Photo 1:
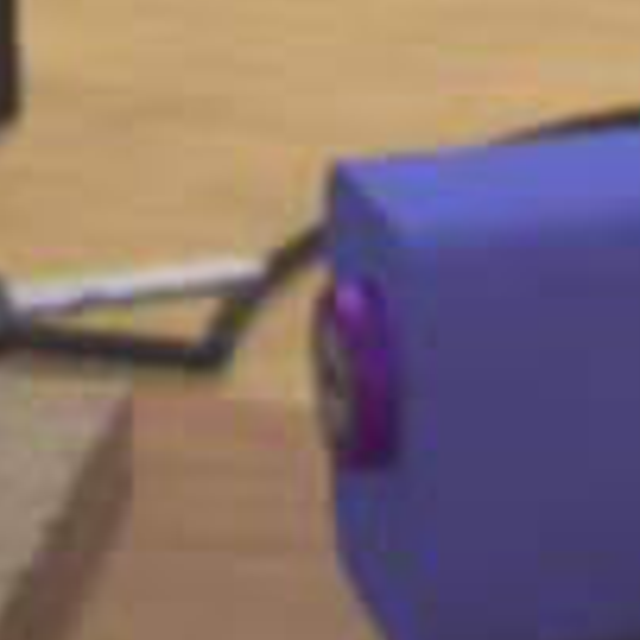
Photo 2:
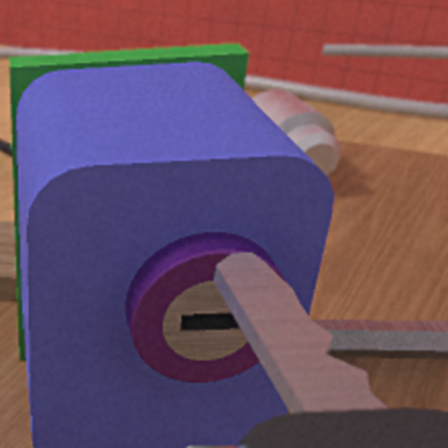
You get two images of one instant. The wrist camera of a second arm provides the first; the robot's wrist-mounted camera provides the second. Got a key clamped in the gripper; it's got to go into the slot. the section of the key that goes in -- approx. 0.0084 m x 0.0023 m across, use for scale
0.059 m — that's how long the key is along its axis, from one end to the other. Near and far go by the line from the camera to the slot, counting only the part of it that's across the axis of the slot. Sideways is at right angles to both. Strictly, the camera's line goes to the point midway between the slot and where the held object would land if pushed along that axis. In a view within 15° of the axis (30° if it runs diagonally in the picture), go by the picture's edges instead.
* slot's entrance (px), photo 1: (332, 378)
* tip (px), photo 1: (263, 273)
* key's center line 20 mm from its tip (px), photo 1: (108, 294)
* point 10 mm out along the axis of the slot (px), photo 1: (257, 388)
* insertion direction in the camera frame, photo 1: [0.96, -0.05, 0.29]
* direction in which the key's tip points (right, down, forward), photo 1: [0.94, -0.05, 0.33]
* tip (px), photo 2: (240, 260)
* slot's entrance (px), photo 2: (210, 321)
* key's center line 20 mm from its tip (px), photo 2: (299, 348)
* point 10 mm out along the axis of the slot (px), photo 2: (228, 360)
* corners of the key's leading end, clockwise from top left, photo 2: (232, 253), (251, 252), (248, 268), (229, 269)
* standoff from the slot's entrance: 0.0089 m
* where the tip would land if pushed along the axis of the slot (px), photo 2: (223, 231)
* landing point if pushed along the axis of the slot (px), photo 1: (330, 266)

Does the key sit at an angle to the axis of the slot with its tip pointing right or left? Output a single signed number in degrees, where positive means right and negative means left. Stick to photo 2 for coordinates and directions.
-2

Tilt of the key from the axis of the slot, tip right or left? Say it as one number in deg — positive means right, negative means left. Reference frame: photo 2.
-2

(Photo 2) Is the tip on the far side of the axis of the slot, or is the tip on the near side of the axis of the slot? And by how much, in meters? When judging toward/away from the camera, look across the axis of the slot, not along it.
0.0132 m to the near side

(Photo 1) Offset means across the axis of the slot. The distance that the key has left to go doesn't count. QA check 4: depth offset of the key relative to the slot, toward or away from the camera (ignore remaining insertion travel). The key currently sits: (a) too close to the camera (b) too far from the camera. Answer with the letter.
a

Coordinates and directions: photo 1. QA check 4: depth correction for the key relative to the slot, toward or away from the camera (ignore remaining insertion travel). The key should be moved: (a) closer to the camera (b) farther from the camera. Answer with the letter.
b
